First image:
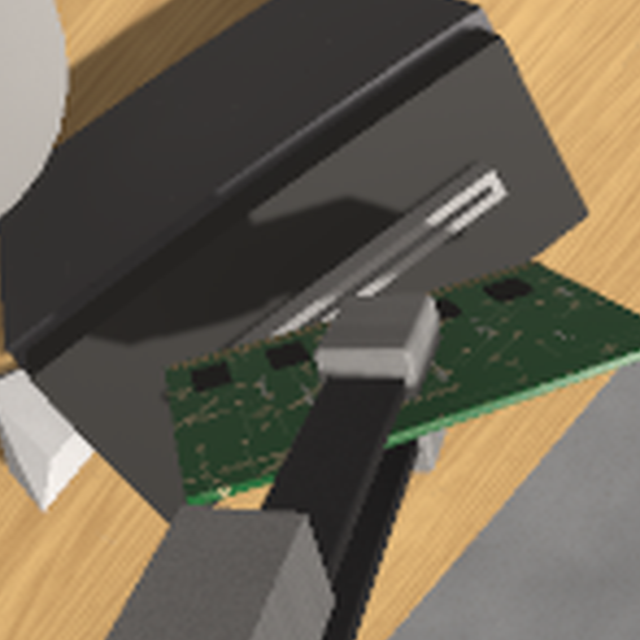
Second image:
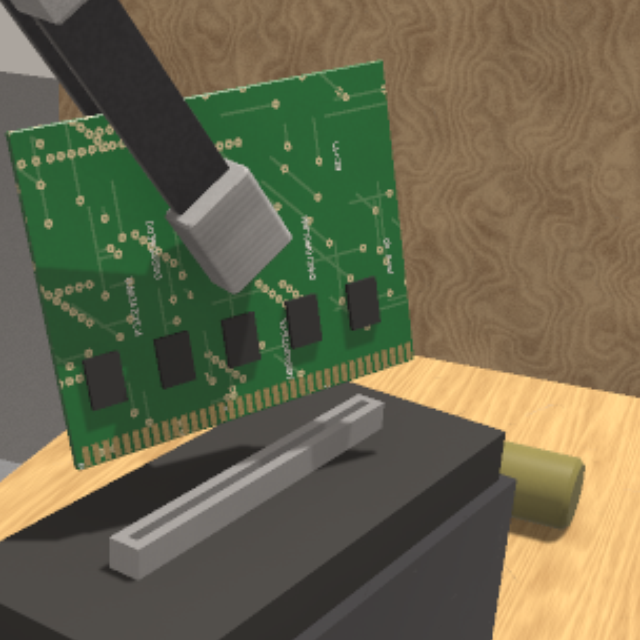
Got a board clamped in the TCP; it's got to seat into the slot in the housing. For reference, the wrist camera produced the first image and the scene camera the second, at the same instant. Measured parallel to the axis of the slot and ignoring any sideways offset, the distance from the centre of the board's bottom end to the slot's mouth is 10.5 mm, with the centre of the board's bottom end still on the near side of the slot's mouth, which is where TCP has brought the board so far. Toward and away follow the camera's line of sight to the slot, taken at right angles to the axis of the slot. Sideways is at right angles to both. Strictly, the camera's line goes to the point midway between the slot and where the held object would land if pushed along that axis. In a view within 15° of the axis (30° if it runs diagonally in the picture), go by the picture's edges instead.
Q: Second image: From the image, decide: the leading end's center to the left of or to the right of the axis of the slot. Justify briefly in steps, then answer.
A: Leading end at [256, 411], slot at [261, 462]
Gap along the axis ≈ 10.5 mm
Pushed straight in, it lands at [253, 460]
Its miss has a component of 8.2 px to the left
Scale that way ≈ 5.2 px/mm
Offset = 8.2 / 5.2 = 1.6 mm
Answer: Left
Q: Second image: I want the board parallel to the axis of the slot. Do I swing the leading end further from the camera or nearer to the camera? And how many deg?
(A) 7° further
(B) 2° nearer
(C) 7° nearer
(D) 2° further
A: A
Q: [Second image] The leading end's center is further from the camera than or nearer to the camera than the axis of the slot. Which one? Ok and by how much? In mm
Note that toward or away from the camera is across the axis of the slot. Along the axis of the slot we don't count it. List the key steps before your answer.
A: The second image: leading end at [256, 411], slot at [261, 462]
The first image: leading end at [355, 316], slot at [343, 299]
Let g be the gap along the axis, d the offset away from the second image's camera, and s the offset to the right in the second image
s ≈ -1.6 mm
In the second image it looks 9.6 mm out along the axis: 0.89 g + 0.45 d = 9.6
In the first image it looks -0.3 mm across the axis (right is positive): 0.86 d + 0.51 s = -0.3
Solving: g = 10.5 mm, d = 0.6 mm
Answer: Further, 0.6 mm
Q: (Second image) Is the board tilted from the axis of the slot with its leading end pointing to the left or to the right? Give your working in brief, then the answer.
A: Leading end at [256, 411]
50 mm back along its center line: [215, 141]
If it were straight, that would be at [269, 145]
The difference has a component of 54.9 px to the left
At about 5.78 px/mm, that's 54.9 / 5.78 = 9.5 mm
Its tail end leans asin(9.5 / 50) = 11° that way, so its leading end points to the right
Answer: Right
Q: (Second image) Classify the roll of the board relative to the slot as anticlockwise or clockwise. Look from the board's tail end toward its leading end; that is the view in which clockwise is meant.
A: Clockwise
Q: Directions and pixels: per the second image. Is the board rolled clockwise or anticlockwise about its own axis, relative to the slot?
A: Clockwise
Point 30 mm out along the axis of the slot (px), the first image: [400, 367]
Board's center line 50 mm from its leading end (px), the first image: [431, 403]
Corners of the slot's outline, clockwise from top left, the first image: [195, 405], [485, 188], [489, 195], [201, 412]
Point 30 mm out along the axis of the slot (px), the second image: [269, 315]
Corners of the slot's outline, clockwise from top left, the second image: [132, 534], [358, 401], [367, 404], [141, 538]
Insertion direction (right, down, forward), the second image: [-0.05, 0.88, 0.47]
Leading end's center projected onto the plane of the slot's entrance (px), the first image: [337, 294]
